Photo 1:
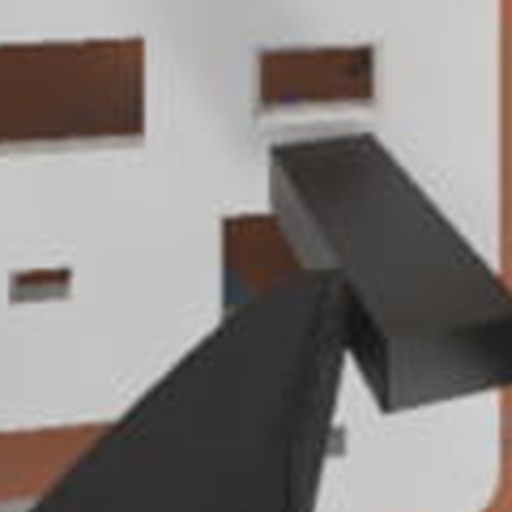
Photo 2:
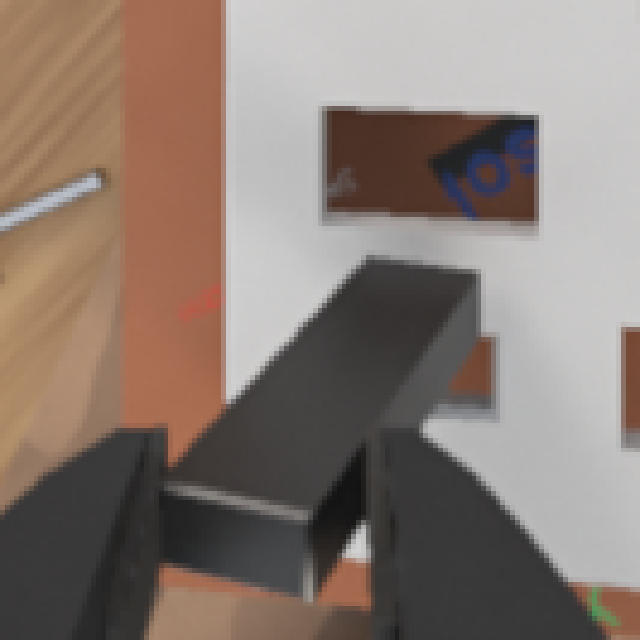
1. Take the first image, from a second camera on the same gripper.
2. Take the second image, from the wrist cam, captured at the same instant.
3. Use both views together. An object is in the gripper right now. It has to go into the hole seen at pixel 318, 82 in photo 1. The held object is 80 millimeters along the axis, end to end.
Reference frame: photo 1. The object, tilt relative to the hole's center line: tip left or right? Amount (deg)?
11° left
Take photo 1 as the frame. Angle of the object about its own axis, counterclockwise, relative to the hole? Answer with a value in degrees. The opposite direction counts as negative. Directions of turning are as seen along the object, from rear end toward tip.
0
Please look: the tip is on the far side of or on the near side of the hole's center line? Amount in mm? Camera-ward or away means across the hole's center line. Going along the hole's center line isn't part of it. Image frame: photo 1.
15.6 mm to the far side
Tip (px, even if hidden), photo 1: (319, 165)
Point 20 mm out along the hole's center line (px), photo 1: (322, 115)
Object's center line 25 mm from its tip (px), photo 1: (352, 212)
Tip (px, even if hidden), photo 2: (425, 292)
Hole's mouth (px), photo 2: (427, 372)
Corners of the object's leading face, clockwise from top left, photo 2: (372, 258), (479, 273), (479, 328), (373, 310)
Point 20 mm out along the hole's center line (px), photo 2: (415, 426)
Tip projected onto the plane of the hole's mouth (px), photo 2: (426, 285)
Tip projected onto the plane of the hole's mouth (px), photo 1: (319, 159)
